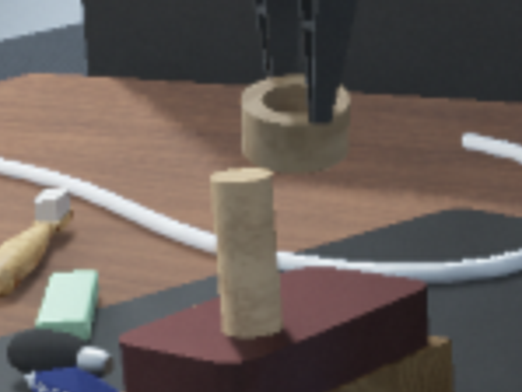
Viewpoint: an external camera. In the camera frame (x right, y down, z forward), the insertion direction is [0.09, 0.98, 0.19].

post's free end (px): [240, 175]
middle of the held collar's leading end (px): [295, 148]
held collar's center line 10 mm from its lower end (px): [295, 113]
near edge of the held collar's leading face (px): [297, 174]
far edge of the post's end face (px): [240, 168]
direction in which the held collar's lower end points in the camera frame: [0.03, 0.89, 0.46]
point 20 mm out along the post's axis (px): [234, 100]
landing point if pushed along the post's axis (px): [298, 188]
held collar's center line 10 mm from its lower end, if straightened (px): [292, 109]
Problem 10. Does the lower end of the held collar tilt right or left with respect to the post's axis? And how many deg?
left, 3°
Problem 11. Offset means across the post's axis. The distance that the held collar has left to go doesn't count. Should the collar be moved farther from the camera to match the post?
Yes
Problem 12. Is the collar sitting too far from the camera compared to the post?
No
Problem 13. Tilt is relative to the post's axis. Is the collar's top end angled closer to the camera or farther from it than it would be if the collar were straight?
It's angled closer to the camera.
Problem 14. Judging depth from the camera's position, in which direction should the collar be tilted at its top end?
Away from the camera's position
